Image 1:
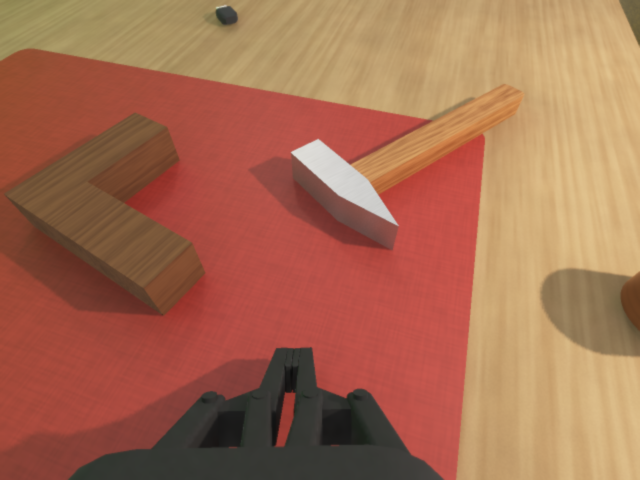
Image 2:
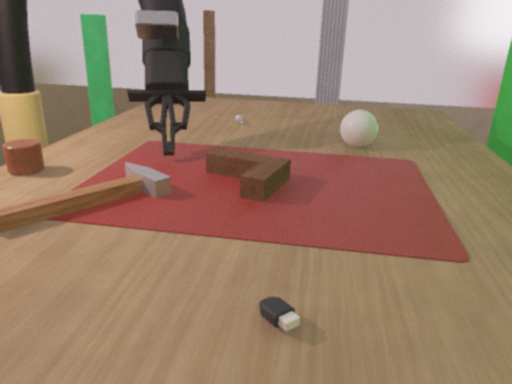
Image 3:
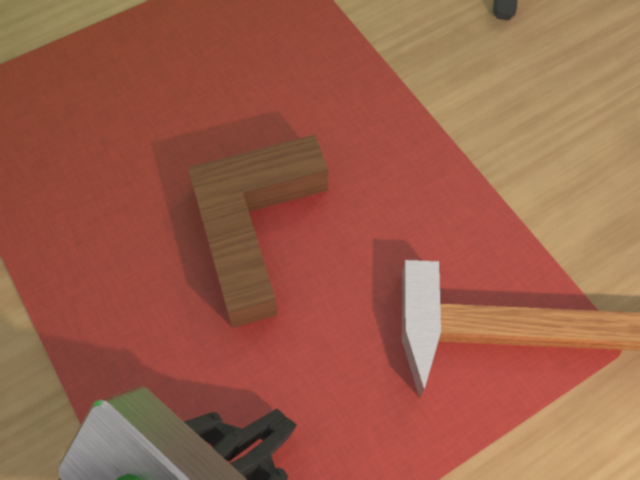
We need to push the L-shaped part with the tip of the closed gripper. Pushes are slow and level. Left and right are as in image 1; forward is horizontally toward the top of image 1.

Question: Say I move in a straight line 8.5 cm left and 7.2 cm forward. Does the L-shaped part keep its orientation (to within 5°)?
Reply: Yes
